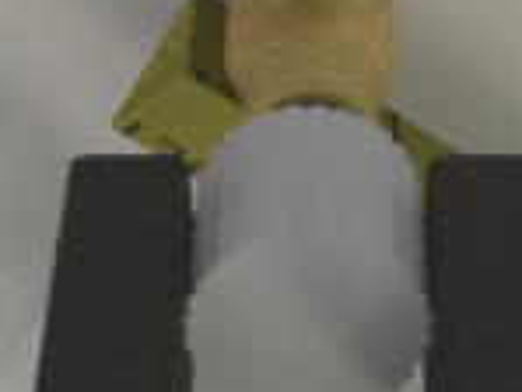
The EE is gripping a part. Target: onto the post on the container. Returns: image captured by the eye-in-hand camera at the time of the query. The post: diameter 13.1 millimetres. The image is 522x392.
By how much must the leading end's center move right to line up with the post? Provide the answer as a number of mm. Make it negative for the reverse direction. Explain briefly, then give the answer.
Leading end at (308, 196), post at (311, 148)
Gap along the axis ≈ 8.4 mm
Pushed straight on, it lands at (308, 142)
Its miss has a component of 2.9 px left
Scale that way ≈ 10.58 px/mm
Offset = 2.9 / 10.58 = 0.3 mm
Answer: 0.3
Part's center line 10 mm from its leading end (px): (308, 270)
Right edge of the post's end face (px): (380, 148)
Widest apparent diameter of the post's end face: 137 px
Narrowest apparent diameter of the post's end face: 112 px
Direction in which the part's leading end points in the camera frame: [0.00, -0.49, 0.87]
